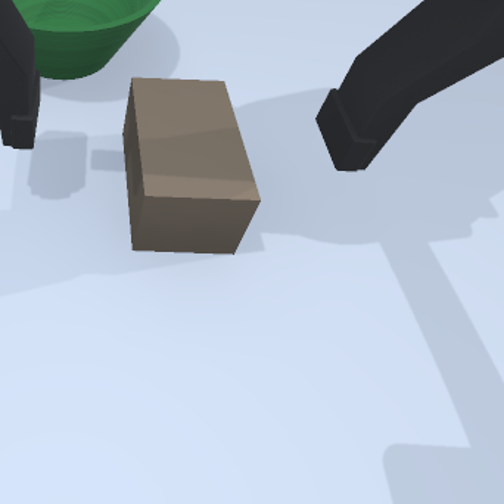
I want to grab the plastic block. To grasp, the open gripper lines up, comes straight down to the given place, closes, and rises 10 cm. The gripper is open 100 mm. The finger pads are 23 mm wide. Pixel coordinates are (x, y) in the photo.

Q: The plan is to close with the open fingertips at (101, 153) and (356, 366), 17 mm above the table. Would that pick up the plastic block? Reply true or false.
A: false
